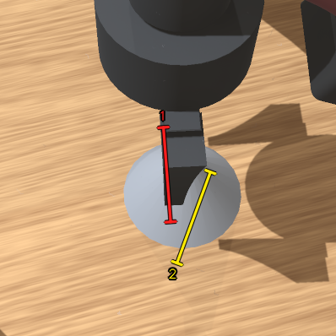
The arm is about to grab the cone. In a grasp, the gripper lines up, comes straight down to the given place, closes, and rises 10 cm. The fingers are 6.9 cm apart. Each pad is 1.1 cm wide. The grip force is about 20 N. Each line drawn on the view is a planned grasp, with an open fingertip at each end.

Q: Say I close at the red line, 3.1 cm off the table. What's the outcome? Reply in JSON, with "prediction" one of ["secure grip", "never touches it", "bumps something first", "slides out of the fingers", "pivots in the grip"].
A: {"prediction": "slides out of the fingers"}
